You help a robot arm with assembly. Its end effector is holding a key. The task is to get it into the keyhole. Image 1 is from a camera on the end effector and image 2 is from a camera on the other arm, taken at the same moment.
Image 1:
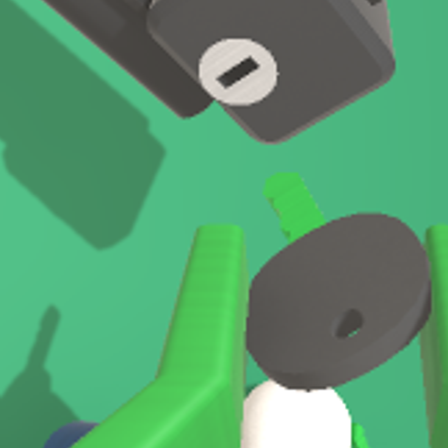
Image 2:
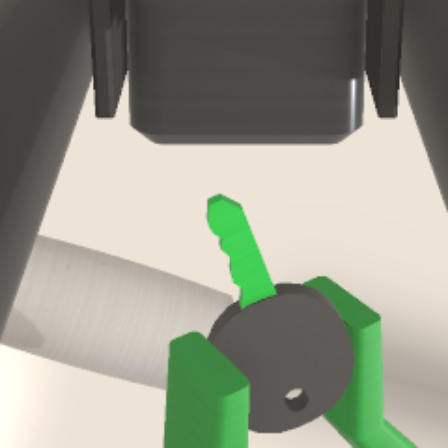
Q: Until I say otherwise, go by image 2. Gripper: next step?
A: Tilt the key's rear end 20° left, pivoting on its tip. Turn it 11° counterclockwise, as seen from its rear end. Move the key 2.5 mm left and 9.0 mm towards the camera. Then guide it straight in.
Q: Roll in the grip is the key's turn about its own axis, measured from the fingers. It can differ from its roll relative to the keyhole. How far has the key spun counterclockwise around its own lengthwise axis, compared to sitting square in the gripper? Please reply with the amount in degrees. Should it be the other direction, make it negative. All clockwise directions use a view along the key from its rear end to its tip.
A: 26
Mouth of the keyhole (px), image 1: (237, 72)
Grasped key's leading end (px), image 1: (275, 181)
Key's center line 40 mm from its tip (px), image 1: (361, 349)
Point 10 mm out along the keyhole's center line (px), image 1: (232, 106)
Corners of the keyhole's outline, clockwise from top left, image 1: (215, 78), (250, 55), (260, 66), (226, 88)
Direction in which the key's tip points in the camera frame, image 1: [-0.28, -0.58, 0.76]
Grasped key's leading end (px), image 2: (214, 199)
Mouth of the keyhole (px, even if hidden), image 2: (197, 98)
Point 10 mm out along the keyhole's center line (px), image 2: (197, 163)
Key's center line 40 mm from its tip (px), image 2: (300, 408)
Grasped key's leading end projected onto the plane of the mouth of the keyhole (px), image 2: (213, 74)
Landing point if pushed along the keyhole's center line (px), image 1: (281, 103)
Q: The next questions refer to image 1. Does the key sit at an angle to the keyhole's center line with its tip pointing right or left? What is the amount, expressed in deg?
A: Left, 14°
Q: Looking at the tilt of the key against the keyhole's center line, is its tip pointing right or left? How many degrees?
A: Left, 14°
